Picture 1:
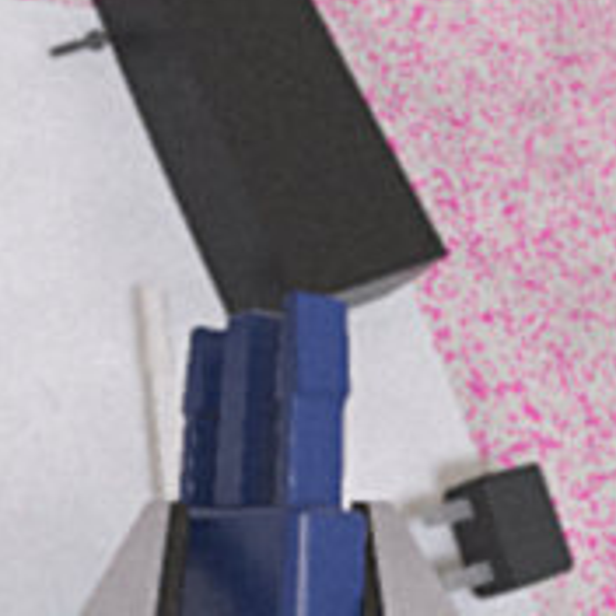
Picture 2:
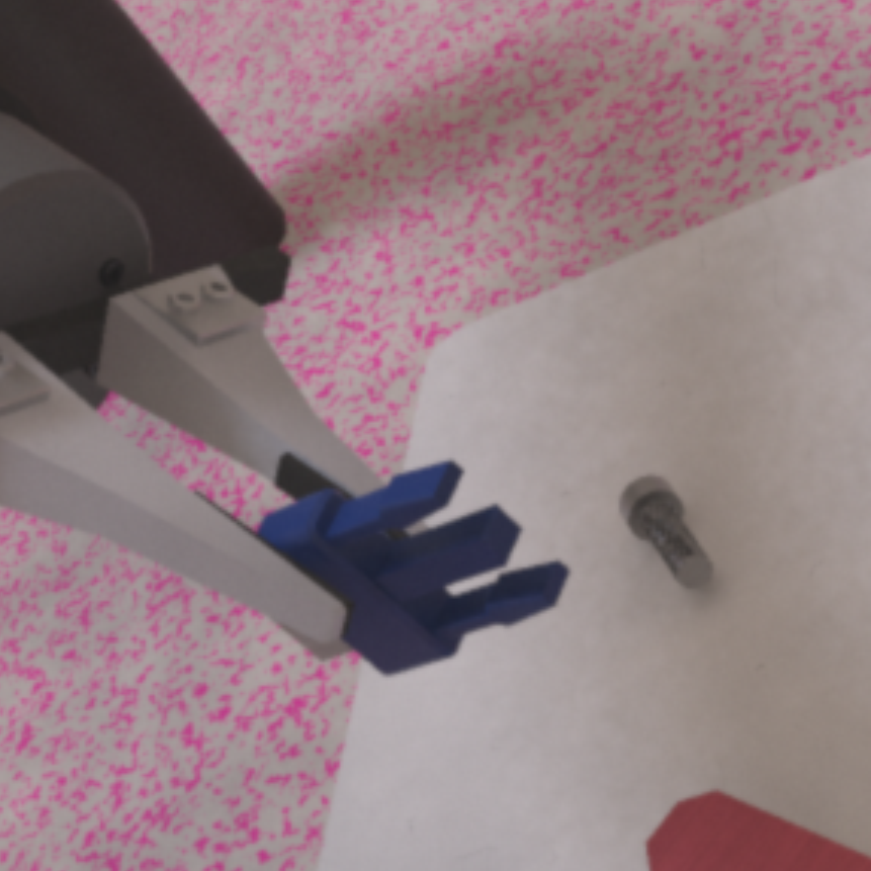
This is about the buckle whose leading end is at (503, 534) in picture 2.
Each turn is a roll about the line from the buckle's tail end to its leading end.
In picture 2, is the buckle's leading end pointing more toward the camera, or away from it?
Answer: Toward
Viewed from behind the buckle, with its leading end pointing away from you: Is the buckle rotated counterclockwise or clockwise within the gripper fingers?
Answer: Clockwise
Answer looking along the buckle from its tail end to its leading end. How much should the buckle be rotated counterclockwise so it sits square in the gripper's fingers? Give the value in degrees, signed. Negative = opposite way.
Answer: 31
